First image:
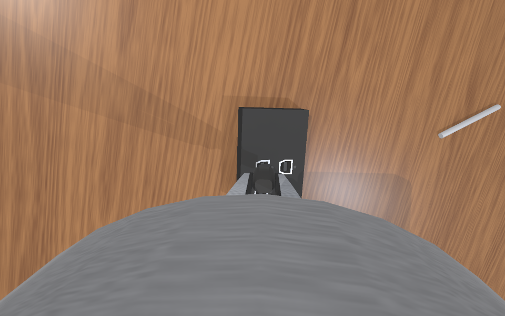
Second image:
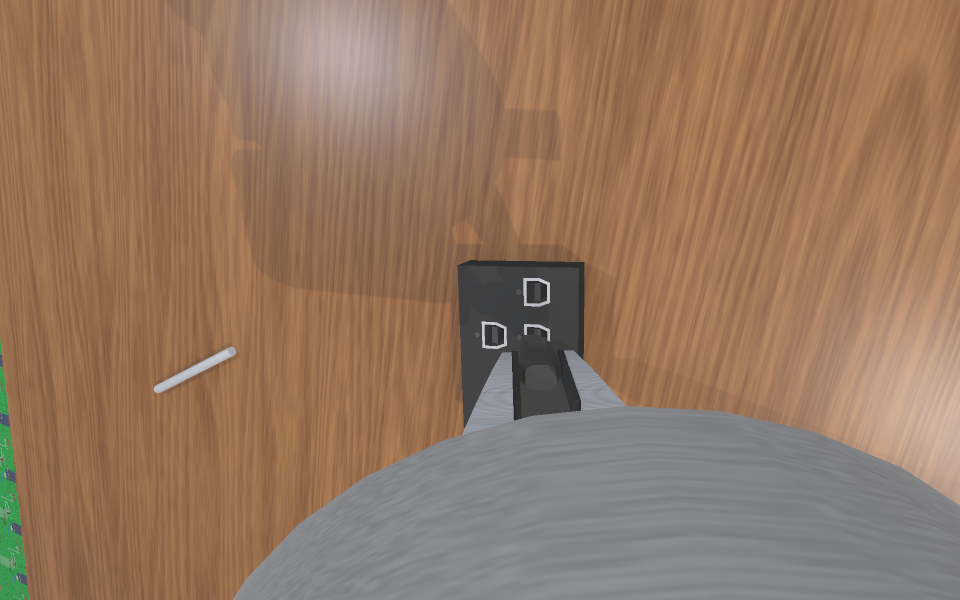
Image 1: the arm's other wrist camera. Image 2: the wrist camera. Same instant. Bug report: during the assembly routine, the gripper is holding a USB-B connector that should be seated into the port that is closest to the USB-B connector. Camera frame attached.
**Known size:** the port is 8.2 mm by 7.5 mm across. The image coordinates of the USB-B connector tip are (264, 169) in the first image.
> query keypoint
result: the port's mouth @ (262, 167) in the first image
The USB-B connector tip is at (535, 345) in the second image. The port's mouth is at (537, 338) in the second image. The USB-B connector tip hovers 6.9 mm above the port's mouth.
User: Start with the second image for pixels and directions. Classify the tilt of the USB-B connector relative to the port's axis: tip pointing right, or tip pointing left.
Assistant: left
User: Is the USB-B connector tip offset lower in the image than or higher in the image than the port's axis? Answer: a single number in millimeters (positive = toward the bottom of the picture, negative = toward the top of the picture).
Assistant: 0.6
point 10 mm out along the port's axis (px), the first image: (266, 171)
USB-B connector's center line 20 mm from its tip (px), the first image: (263, 179)
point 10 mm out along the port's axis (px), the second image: (530, 346)
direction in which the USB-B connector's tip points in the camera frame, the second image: [0.05, -0.21, 0.98]
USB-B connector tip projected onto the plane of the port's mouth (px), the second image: (539, 340)
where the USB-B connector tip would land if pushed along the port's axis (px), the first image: (261, 166)
